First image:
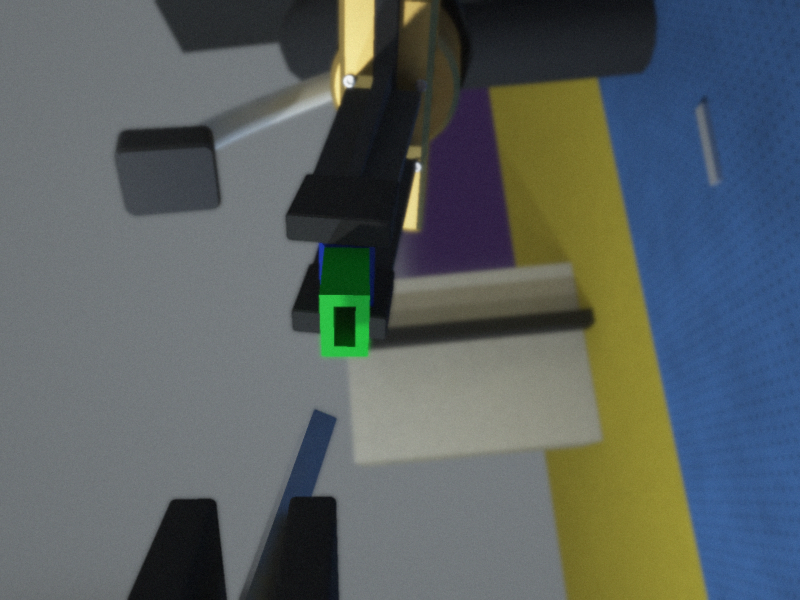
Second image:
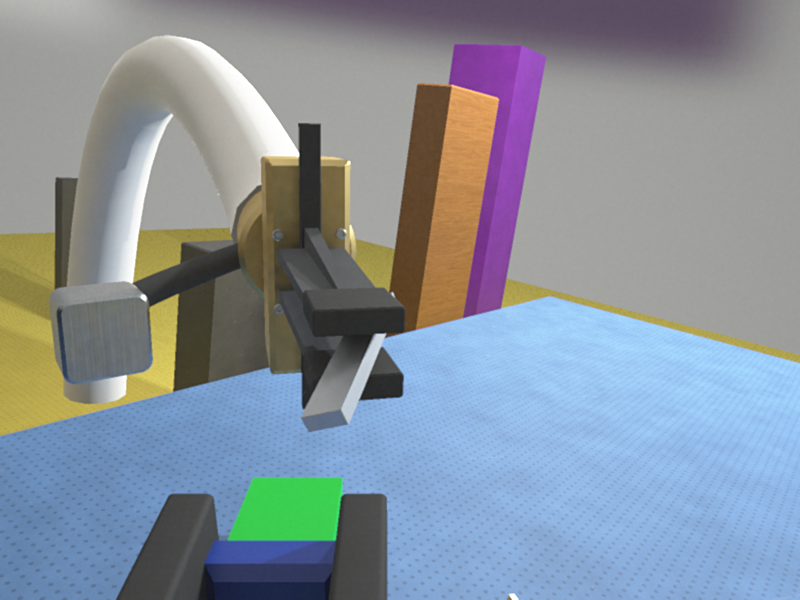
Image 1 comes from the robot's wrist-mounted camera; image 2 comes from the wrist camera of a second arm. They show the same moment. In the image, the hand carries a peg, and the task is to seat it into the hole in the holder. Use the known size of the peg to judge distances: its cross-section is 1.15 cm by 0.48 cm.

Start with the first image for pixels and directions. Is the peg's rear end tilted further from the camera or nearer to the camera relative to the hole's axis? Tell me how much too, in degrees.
13 deg further
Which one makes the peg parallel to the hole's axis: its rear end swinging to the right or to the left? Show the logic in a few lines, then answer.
Tip at (317, 425)
30 mm back along its center line: (264, 578)
If it were straight, that would be at (306, 564)
The difference has a component of 42.2 px to the left
At about 6.25 px/mm, that's 42.2 / 6.25 = 6.8 mm
Its rear end leans asin(6.8 / 30) = 13° that way, so its tip points to the right
Answer: right
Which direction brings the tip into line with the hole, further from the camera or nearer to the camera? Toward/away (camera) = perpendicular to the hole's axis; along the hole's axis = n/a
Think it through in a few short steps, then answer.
The first image: tip at (317, 425), hole at (344, 327)
The second image: tip at (324, 421), hole at (298, 502)
Let g be the gap along the axis, d the offset away from the first image's camera, and s the offset to the right in the first image
s ≈ -4.3 mm
In the first image it looks 19.6 mm out along the axis: 0.61 g + 0.8 d + 0.02 s = 19.6
In the second image it looks 1.1 mm across the axis (right is positive): 0.95 d + 0.32 s = 1.1
Solving: g = 28.9 mm, d = 2.6 mm
Answer: nearer
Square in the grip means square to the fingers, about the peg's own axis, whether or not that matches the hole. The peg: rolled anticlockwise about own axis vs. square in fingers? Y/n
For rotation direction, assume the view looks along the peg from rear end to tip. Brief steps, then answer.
Across its tip, its midline runs from (306, 421) to (329, 430)
Square in the fingers, that would run from (306, 423) to (329, 428)
So it's rolled about 20° clockwise
Answer: no
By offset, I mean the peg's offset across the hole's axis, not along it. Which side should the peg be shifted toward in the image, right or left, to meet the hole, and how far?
Right, 4.3 mm
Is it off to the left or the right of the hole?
left
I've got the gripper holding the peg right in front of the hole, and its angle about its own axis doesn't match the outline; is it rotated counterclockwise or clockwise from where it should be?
It's rotated 20° clockwise from where it should be.
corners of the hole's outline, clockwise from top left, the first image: (333, 306), (355, 306), (355, 346), (334, 346)
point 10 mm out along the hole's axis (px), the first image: (343, 354)
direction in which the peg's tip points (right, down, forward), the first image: [0.21, -0.70, 0.68]
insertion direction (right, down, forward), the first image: [-0.03, -0.57, 0.82]
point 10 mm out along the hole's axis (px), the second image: (305, 477)
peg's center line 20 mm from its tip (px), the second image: (345, 375)
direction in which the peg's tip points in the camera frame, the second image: [-0.20, 0.46, -0.87]
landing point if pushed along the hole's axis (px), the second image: (309, 482)
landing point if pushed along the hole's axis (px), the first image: (325, 334)
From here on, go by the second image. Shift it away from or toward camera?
Away
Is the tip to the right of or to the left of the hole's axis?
right
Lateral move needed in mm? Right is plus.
-1.1 mm
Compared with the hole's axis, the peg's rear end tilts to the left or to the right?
right
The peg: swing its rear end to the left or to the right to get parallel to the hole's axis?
left
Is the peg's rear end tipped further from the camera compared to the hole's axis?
no
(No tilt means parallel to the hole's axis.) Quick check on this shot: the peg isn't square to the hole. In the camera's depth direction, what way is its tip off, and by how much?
Away from the camera, 16°
